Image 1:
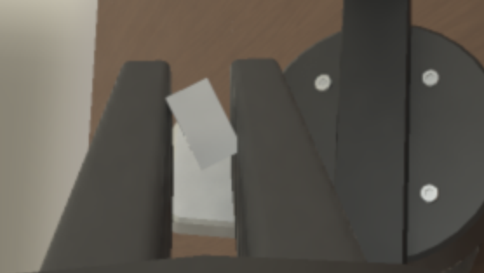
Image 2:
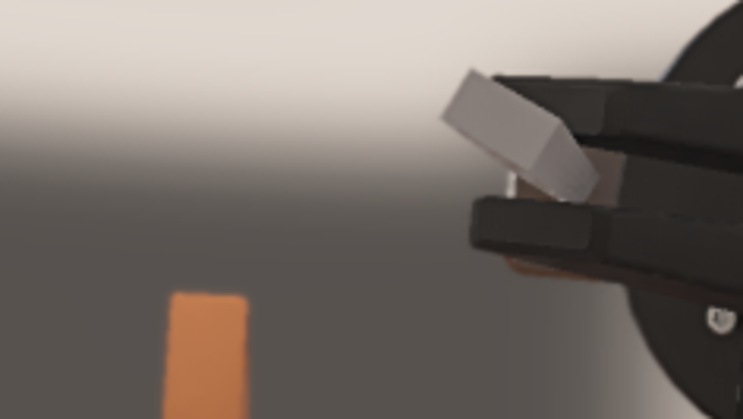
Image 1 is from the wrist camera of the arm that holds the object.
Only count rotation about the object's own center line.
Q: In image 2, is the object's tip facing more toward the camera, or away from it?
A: toward
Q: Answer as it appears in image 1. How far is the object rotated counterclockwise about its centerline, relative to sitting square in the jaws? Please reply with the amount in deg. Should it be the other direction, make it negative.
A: 25
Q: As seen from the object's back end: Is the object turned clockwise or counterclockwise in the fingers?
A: counterclockwise
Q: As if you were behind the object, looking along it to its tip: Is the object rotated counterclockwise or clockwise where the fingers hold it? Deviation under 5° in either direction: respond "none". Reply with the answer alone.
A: counterclockwise
